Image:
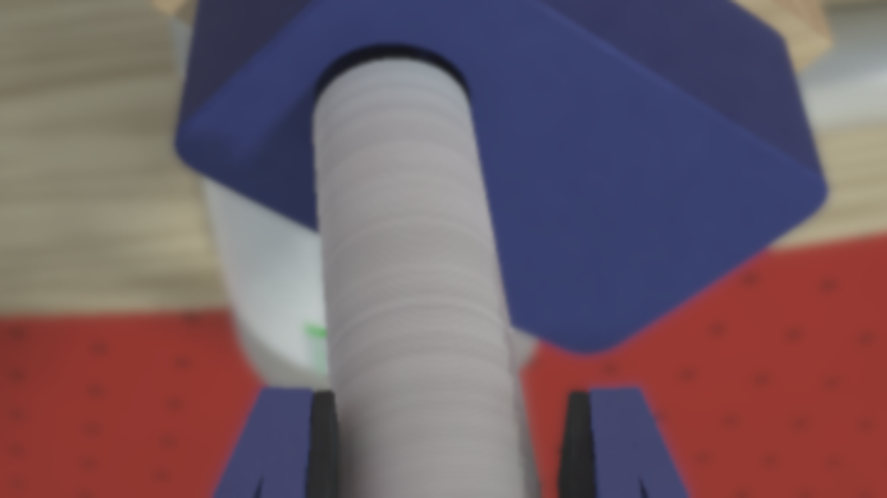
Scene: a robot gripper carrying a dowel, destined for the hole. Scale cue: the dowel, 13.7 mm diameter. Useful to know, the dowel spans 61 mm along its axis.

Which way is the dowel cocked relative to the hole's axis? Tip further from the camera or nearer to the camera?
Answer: further

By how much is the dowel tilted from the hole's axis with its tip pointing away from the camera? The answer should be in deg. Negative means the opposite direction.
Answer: 5.4
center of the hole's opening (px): (392, 99)
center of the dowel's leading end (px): (391, 120)
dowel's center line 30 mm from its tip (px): (424, 390)
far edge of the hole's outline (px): (391, 151)
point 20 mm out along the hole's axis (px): (390, 278)
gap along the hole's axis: 3 mm
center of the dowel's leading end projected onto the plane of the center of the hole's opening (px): (391, 99)
